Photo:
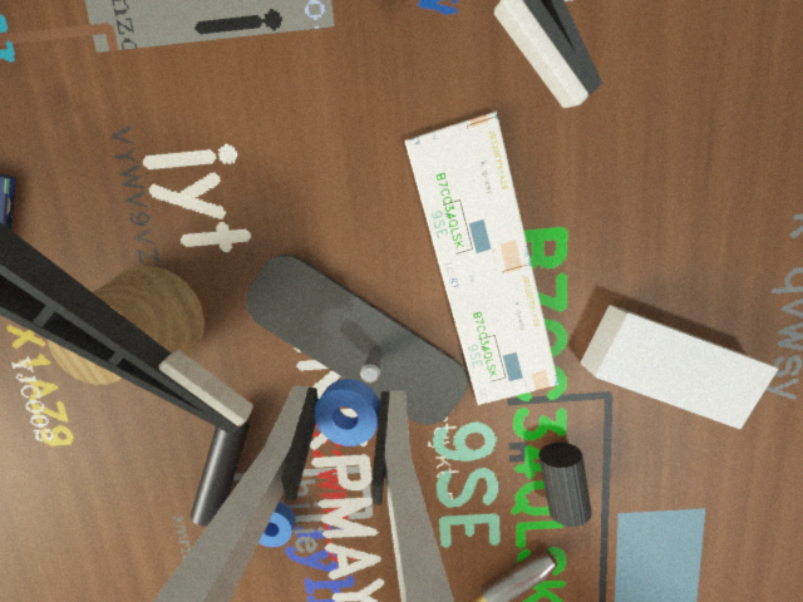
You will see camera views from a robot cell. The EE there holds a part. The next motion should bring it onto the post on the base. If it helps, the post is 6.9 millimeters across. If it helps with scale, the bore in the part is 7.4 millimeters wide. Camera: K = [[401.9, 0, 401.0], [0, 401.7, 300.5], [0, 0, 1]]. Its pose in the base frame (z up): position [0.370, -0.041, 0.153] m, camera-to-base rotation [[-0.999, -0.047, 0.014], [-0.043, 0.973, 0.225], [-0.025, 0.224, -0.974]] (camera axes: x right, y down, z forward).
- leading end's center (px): x=351, y=406
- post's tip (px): x=370, y=374
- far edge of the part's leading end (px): x=344, y=430
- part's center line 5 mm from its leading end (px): x=346, y=415
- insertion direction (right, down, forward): [0.02, -0.22, 0.97]
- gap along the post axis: 21.6 mm
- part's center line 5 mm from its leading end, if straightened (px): x=348, y=414
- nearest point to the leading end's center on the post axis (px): x=362, y=404
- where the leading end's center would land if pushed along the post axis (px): x=360, y=376

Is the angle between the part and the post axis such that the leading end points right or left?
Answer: right

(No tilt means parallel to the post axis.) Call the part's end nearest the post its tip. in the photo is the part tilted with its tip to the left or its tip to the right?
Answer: right

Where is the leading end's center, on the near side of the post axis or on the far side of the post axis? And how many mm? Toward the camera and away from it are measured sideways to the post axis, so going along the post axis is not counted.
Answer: far side, 1.4 mm

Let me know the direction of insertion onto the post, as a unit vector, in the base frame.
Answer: [0.00, 0.00, -1.00]

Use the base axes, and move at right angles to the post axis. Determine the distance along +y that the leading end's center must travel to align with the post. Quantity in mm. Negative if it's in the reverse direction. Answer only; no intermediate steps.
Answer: -0.7

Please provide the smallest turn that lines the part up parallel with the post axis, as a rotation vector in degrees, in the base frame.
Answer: [5, -7, 0]

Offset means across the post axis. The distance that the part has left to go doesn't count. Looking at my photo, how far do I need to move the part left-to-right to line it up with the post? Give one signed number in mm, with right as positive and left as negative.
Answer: +3.1 mm

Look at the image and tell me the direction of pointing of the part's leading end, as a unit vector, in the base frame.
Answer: [-0.12, -0.09, -0.99]

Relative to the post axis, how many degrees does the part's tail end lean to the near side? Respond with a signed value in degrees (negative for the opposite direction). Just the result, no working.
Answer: -7

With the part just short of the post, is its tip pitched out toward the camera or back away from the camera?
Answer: Out toward the camera
